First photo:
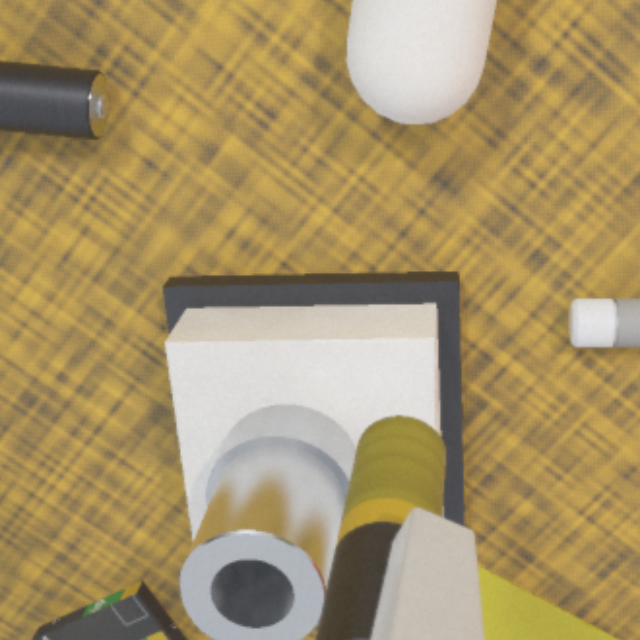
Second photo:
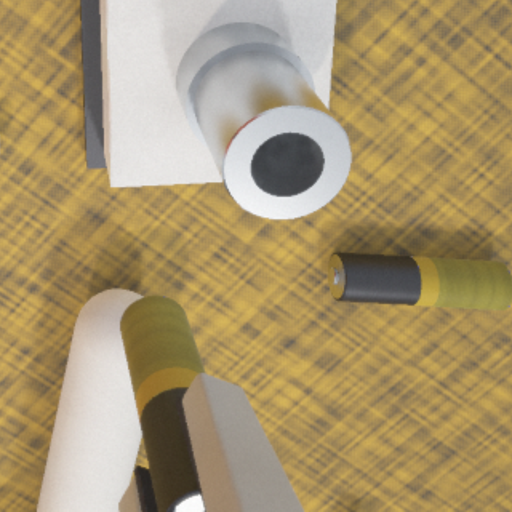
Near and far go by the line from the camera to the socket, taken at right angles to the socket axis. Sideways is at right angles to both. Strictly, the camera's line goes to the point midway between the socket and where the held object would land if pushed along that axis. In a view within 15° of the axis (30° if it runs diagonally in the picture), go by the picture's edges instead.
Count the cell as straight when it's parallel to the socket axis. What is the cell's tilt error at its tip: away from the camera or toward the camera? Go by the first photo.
The tip is off by 3° toward the camera.

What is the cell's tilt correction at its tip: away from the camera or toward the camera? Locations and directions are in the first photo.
The tip needs 3° away from the camera.

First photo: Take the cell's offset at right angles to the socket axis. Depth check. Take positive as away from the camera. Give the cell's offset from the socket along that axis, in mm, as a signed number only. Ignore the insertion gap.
-38.5

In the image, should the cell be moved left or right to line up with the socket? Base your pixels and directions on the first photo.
Left
